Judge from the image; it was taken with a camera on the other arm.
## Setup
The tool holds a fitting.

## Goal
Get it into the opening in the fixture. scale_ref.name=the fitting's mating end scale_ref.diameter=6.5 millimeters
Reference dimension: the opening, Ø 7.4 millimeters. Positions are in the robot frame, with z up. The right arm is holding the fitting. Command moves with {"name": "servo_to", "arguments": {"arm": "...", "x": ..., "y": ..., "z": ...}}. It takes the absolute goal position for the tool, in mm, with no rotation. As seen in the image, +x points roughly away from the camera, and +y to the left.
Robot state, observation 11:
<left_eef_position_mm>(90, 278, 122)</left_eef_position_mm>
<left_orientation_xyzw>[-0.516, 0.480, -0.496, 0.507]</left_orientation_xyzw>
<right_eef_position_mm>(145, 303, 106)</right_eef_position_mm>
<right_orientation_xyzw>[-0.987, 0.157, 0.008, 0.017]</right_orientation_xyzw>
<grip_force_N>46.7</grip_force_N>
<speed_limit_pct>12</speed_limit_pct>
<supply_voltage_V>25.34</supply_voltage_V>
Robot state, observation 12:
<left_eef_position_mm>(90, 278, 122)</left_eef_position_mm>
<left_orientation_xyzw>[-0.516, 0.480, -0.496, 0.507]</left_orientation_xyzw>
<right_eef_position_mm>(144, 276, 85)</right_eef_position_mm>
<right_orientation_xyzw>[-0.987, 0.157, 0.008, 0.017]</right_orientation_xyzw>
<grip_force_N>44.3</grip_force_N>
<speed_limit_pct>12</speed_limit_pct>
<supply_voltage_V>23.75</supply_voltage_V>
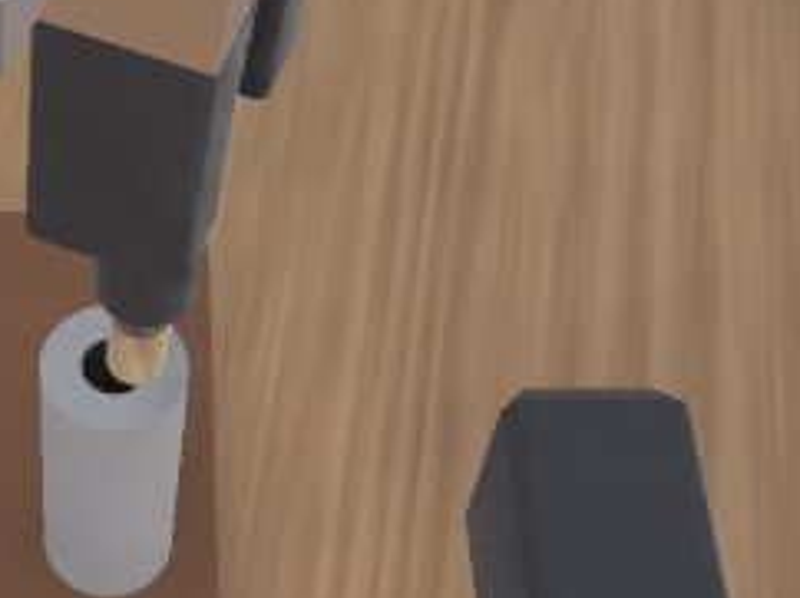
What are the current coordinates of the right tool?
(144, 276, 85)
